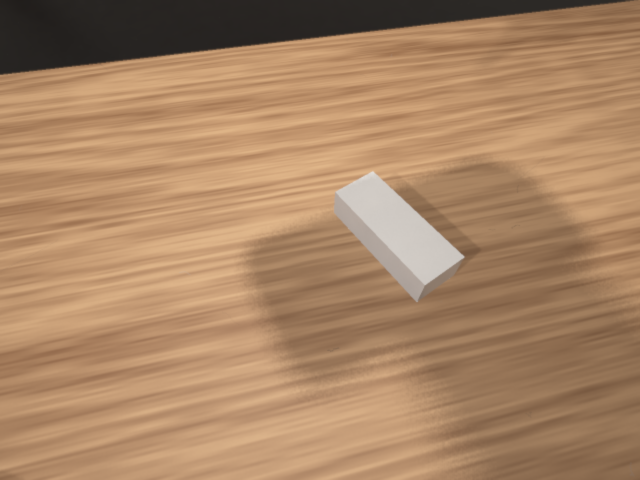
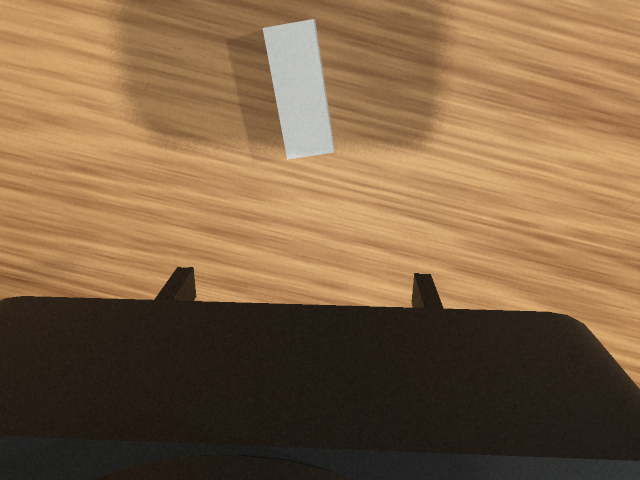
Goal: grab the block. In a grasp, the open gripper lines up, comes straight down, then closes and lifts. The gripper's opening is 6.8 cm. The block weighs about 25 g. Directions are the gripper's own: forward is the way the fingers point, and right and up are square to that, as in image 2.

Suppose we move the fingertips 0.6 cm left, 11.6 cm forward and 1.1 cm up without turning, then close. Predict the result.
The fingers miss it, and close on air.

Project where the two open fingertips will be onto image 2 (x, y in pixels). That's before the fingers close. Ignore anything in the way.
(242, 160) and (373, 163)
